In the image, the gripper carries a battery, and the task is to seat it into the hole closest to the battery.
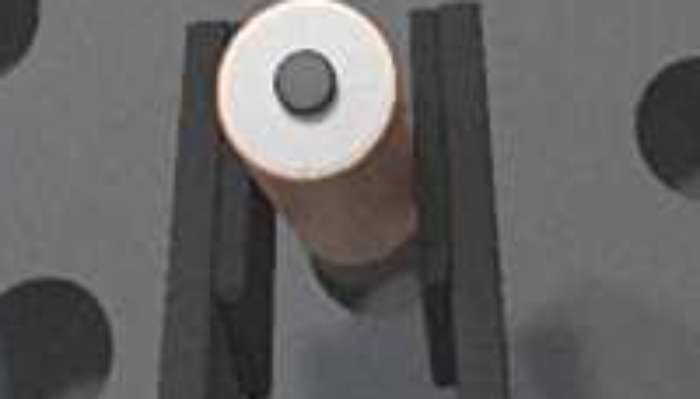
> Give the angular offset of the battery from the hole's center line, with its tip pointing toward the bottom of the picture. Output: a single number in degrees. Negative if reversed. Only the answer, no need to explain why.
-0.1

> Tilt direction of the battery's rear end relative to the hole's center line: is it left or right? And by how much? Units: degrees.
0.0°

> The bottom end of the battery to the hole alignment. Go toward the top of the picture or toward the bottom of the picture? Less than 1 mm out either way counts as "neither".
neither

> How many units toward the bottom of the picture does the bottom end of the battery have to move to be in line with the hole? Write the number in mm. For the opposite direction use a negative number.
-0.5

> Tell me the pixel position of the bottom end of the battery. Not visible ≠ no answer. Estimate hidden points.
(366,214)

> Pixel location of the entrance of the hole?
(379,239)

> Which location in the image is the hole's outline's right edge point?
(452,238)

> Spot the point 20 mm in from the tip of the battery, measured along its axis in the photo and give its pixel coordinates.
(343,165)

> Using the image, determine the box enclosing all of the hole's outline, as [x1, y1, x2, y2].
[307, 164, 451, 316]

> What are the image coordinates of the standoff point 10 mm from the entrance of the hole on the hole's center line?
(370,219)

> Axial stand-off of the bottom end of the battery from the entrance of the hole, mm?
Can't tell exactly when looking along the axis: about 8 to 26 mm. A look from the side would settle it.
